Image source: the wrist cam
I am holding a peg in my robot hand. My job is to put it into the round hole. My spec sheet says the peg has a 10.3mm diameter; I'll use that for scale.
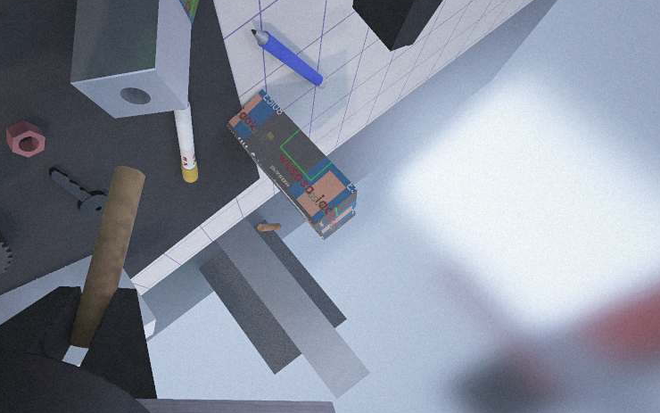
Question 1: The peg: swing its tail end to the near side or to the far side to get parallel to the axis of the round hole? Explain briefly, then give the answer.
If it were straight, the peg would be seen about 72° from end-on
It's seen about 70° from end-on
Its tail end leans 72 - 70 = 2° to the near side, so its tip points to the far side
=> far side
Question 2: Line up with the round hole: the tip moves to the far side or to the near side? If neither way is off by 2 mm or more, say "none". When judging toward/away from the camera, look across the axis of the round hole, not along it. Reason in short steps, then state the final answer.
Tip at (130, 172), round hole at (135, 96)
Gap along the axis ≈ 28.5 mm
Pushed straight in, it lands at (135, 96)
Its miss has a component of 0.1 px to the far side
Scale that way ≈ 1.48 px/mm
Offset = 0.1 / 1.48 = 0.1 mm
=> none
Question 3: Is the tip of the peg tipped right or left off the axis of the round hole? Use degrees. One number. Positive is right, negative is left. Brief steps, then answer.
Tip at (130, 172)
50 mm back along its center line: (94, 314)
If it were straight, that would be at (121, 316)
The difference has a component of 26.9 px left
At about 3.23 px/mm, that's 26.9 / 3.23 = 8.3 mm
Its tail end leans asin(8.3 / 50) = 10° that way, so its tip points right
=> 10
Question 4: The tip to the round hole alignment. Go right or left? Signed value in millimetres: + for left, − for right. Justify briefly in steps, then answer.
Tip at (130, 172), round hole at (135, 96)
Gap along the axis ≈ 28.5 mm
Pushed straight in, it lands at (135, 96)
Its miss has a component of 0.0 px right
Scale that way ≈ 2.94 px/mm
Offset = 0.0 / 2.94 = 0.0 mm
=> 0.0
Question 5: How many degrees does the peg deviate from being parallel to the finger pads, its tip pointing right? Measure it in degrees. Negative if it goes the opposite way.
9
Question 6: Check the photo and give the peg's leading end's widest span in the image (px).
31
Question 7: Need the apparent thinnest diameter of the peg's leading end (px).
10
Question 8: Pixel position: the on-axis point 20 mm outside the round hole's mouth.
(131, 149)
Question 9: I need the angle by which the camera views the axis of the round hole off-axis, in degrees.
61
